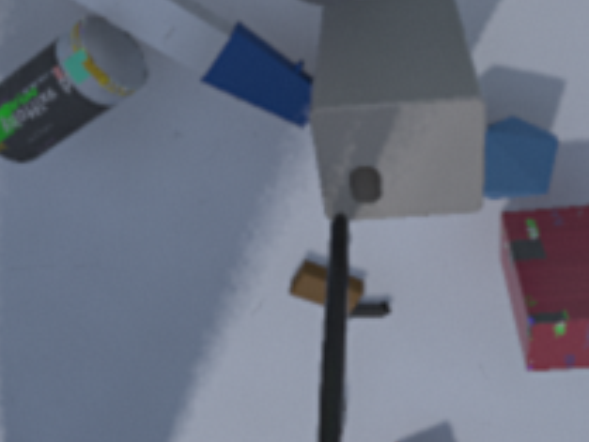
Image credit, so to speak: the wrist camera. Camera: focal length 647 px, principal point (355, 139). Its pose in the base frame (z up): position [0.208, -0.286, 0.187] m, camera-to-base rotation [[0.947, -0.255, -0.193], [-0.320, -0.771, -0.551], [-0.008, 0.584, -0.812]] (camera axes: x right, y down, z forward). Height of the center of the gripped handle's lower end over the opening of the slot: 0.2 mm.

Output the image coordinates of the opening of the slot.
(365, 185)
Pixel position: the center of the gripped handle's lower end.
(340, 221)
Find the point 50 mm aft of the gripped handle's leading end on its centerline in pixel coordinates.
(332, 393)
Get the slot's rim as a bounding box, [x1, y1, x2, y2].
[349, 165, 382, 204]
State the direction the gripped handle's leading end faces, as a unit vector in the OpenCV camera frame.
[0.02, -0.58, 0.81]
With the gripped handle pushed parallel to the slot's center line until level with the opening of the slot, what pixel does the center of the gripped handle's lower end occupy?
(340, 220)
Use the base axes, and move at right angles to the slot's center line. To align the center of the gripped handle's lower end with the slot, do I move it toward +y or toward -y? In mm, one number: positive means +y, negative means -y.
9.3
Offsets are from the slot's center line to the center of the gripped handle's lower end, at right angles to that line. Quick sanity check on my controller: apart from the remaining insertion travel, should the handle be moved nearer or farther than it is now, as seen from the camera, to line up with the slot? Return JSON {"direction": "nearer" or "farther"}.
{"direction": "nearer"}
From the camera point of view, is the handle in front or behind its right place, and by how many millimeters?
Behind, 12.1 mm
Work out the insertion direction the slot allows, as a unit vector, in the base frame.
[0.00, 0.00, -1.00]
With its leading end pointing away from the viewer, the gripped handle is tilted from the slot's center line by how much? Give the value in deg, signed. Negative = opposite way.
0
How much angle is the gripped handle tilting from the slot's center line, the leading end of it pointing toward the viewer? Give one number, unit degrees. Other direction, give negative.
0
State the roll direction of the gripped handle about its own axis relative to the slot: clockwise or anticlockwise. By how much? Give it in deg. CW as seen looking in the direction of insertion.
clockwise, 5°
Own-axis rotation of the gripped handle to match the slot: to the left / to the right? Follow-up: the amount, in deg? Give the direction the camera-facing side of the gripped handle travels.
left, 5°
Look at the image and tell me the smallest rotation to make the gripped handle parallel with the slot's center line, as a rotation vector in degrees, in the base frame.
[0, 0, 0]
